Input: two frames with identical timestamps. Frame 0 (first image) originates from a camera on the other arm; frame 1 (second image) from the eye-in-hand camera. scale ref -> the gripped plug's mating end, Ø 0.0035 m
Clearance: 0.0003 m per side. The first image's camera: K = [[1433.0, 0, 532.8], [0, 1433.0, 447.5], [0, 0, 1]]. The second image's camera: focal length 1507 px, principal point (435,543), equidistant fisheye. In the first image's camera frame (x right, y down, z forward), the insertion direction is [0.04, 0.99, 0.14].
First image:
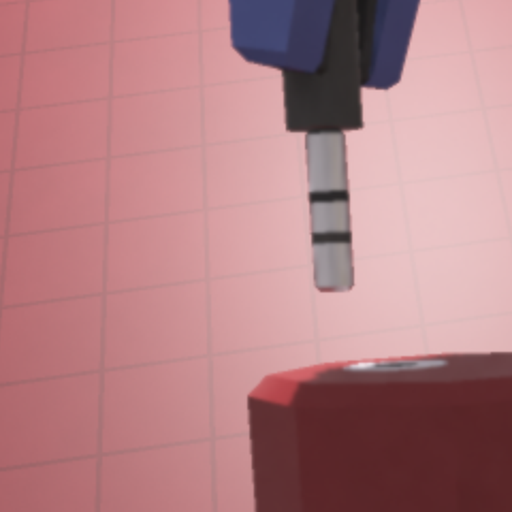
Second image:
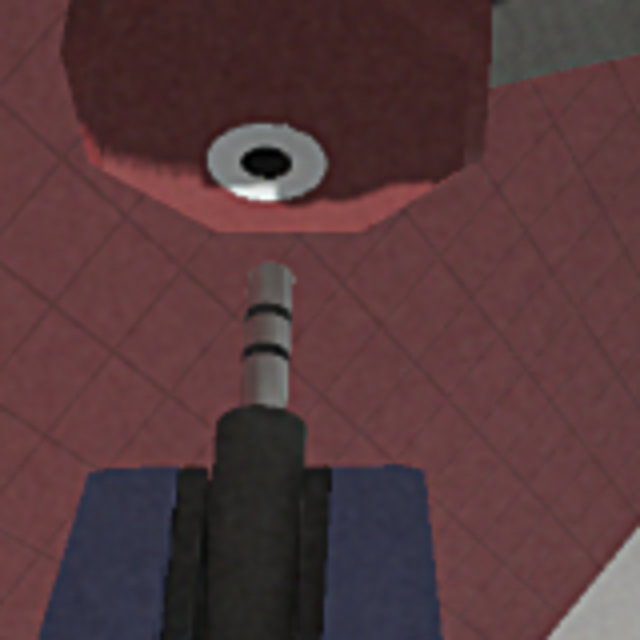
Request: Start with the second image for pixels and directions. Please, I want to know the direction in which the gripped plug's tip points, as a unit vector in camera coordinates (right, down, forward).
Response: [-0.01, -0.90, 0.43]

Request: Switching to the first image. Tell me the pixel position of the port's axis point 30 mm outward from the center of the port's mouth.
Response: (375,11)

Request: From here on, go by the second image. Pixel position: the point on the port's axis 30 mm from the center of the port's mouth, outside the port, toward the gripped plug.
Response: (243,511)

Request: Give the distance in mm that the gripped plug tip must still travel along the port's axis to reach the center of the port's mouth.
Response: 6.6 mm

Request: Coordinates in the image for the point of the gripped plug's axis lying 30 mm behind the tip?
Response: (251,633)

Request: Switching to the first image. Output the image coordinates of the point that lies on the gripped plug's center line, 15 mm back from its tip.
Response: (324,117)

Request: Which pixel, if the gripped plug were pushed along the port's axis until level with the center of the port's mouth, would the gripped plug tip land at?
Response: (339,366)

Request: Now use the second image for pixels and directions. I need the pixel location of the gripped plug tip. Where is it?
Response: (271,271)

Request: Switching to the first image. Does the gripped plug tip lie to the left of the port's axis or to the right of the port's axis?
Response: left

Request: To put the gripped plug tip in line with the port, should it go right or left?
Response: right

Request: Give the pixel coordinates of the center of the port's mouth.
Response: (395,365)

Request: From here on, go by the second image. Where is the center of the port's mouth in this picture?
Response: (266,162)

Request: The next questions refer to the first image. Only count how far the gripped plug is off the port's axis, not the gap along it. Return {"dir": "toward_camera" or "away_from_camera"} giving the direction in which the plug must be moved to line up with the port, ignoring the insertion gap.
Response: {"dir": "toward_camera"}

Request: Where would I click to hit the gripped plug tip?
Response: (335,291)

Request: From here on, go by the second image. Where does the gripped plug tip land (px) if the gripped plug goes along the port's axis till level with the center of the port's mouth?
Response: (275,204)

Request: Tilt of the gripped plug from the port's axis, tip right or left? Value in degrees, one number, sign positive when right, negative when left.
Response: 0
